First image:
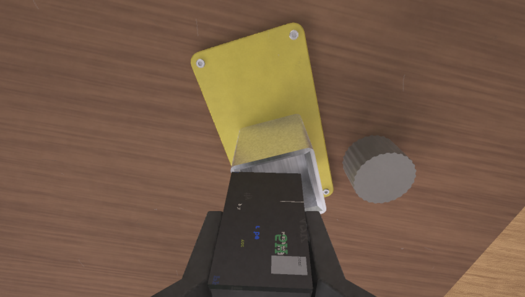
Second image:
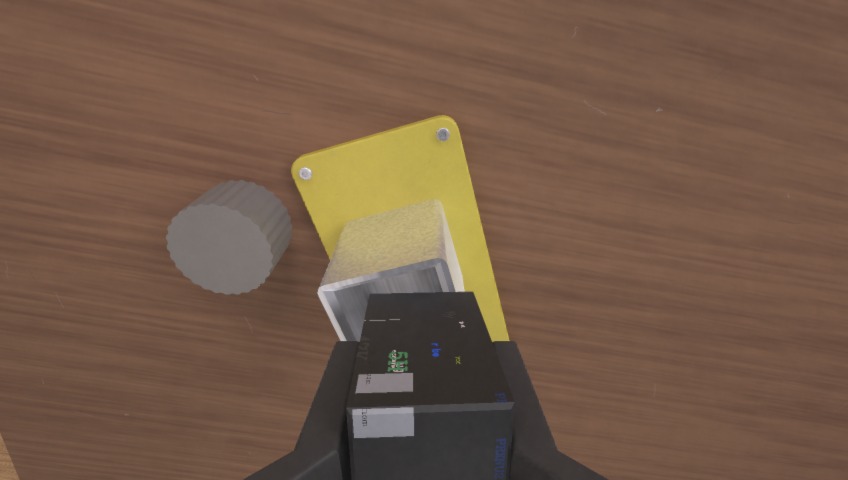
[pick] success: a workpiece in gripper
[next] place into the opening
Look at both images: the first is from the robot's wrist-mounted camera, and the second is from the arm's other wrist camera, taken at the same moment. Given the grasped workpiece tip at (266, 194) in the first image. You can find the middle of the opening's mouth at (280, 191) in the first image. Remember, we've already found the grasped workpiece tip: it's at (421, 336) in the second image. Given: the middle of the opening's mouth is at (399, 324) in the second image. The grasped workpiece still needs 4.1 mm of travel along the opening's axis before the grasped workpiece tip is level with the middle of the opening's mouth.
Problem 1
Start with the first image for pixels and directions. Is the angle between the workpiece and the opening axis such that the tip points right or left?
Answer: Right
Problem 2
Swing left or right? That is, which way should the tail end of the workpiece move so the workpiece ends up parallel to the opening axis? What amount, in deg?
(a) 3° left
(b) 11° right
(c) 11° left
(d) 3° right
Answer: d
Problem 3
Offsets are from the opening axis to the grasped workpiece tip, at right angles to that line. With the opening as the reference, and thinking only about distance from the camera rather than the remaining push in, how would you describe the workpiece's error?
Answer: Closer to the camera than the target
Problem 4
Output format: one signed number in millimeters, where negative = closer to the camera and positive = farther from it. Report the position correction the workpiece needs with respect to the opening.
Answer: 1.6
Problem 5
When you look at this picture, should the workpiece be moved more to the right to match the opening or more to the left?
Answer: right
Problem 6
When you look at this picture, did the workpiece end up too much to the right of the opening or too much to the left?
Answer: left
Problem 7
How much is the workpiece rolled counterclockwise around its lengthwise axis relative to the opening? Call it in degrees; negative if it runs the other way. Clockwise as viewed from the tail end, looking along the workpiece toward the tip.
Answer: -16
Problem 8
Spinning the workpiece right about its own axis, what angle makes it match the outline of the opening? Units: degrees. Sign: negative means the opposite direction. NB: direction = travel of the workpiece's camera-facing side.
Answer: -16
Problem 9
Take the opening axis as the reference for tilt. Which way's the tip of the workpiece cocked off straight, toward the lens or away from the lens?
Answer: Toward
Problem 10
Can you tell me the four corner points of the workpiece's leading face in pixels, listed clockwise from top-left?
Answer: (234, 171), (298, 173), (294, 214), (238, 212)
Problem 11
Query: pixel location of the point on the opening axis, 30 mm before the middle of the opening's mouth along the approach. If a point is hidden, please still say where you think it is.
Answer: (285, 241)
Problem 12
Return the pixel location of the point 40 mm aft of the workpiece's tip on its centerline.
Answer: (261, 287)
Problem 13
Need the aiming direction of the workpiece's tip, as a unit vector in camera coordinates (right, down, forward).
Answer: [0.05, -0.61, 0.79]
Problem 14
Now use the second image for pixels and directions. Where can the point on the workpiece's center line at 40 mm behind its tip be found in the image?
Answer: (429, 444)
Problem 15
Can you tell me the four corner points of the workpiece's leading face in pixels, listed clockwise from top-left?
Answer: (372, 295), (469, 292), (467, 375), (376, 377)
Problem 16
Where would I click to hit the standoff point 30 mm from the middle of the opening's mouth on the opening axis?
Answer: (391, 408)
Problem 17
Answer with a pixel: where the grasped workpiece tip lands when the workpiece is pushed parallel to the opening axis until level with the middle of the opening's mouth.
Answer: (422, 327)
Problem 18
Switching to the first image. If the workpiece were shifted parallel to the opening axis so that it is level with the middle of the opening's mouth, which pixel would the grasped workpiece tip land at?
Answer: (266, 189)
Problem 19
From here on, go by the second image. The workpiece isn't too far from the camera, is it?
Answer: Yes, it is.
